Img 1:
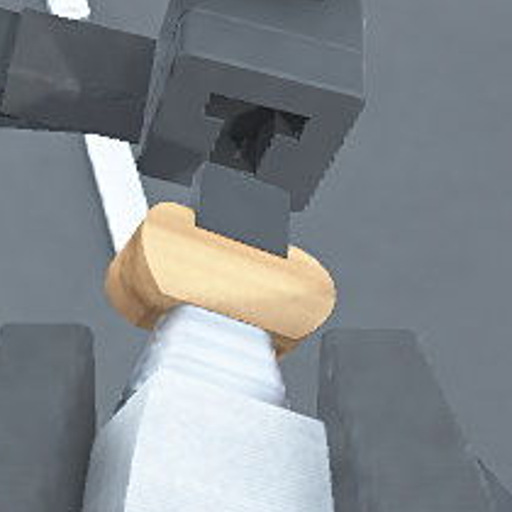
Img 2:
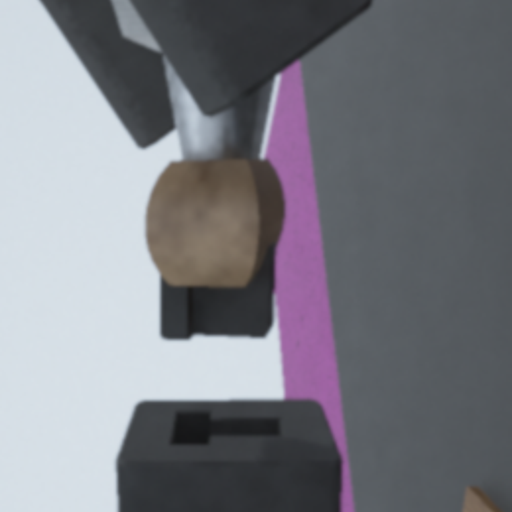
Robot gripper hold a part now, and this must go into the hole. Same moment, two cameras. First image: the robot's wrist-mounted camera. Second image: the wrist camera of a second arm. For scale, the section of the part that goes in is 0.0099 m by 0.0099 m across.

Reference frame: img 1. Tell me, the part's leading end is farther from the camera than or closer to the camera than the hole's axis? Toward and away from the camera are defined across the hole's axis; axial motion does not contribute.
closer
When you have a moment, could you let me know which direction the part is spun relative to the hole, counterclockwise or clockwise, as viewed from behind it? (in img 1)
Clockwise
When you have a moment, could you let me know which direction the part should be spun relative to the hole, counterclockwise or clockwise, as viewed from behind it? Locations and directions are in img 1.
Counterclockwise
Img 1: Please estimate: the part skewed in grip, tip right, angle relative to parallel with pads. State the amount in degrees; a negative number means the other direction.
4
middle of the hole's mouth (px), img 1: [244, 138]
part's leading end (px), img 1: [226, 201]
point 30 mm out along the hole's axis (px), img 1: [227, 368]
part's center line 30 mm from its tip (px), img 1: [202, 464]
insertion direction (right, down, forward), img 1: [0.14, -0.74, 0.66]
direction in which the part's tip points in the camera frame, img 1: [0.14, -0.75, 0.65]
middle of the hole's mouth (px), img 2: [227, 426]
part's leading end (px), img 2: [220, 332]
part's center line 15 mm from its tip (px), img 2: [222, 174]
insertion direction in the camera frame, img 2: [0.03, 0.96, 0.27]
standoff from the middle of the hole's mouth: 10.3 mm
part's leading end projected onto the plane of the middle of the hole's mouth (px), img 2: [221, 431]
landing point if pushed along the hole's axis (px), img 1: [232, 131]
